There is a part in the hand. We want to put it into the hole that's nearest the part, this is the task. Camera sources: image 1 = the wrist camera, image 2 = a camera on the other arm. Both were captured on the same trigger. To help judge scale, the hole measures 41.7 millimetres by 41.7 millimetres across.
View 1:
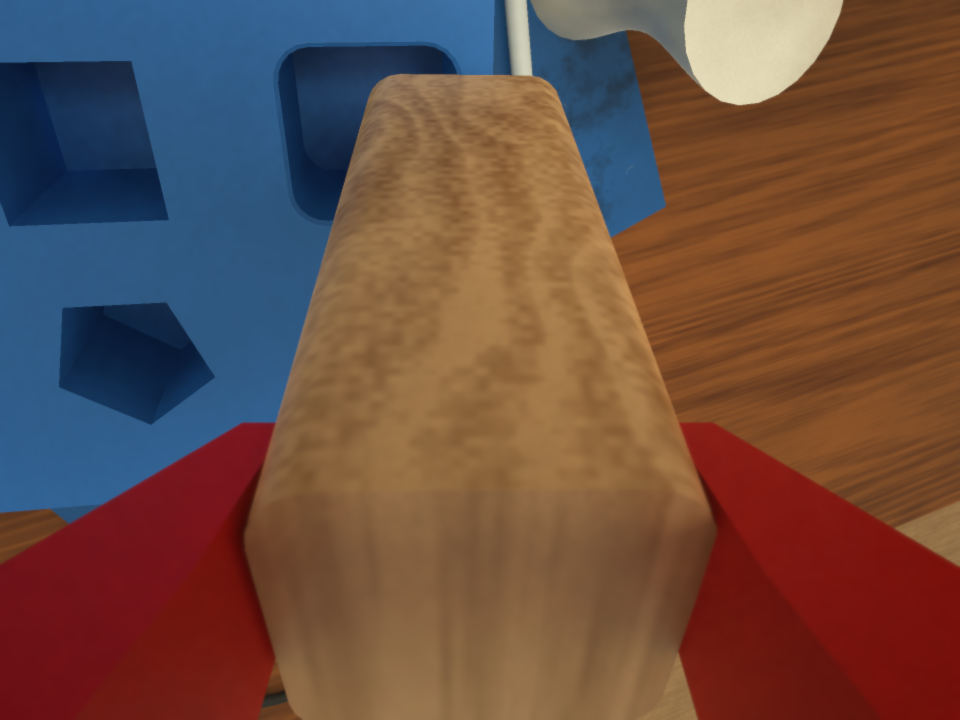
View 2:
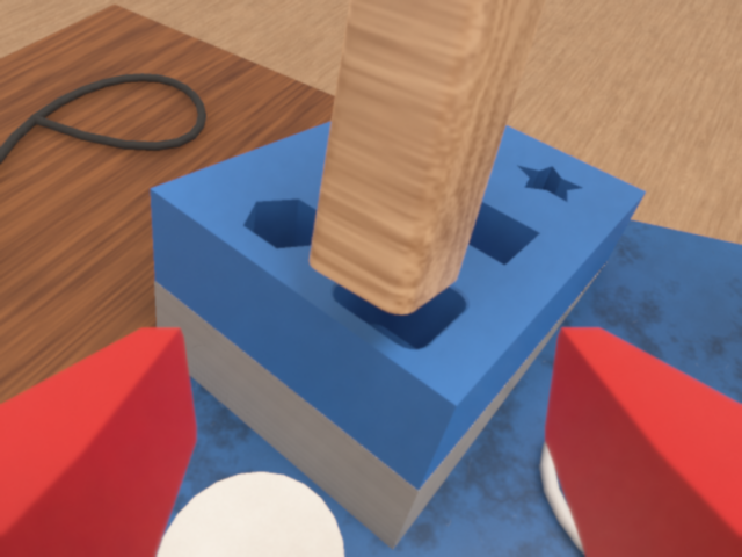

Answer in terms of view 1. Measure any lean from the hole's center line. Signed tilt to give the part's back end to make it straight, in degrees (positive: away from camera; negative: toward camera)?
-3°
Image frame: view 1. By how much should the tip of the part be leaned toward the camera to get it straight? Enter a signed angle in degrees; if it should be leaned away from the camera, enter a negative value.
-3°
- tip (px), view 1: (464, 169)
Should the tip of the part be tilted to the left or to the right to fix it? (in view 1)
The tip should be tilted to the left.
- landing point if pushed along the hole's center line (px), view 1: (452, 137)
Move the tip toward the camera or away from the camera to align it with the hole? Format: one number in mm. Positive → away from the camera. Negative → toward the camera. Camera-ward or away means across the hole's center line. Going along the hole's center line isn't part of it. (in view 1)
-3.2
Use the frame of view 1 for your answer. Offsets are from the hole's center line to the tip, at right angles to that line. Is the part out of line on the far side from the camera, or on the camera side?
On the far side from the camera, 3.2 mm.
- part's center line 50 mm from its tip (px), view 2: (419, 122)
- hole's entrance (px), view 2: (401, 296)
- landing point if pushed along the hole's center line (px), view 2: (371, 320)
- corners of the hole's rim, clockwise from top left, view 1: (272, 48), (458, 45), (458, 217), (296, 223)
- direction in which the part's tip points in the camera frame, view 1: [-0.03, -0.61, 0.79]
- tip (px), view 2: (384, 268)
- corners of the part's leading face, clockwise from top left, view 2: (300, 261), (372, 226), (464, 274), (401, 320)
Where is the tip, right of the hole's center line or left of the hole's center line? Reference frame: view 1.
right
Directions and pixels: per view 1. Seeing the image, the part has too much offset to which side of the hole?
The right
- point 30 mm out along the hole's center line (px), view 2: (420, 233)
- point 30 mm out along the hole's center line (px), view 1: (375, 181)
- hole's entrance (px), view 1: (373, 139)
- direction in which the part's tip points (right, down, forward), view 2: [-0.19, 0.83, 0.52]
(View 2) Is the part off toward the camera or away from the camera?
toward the camera
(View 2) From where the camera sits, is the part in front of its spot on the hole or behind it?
in front
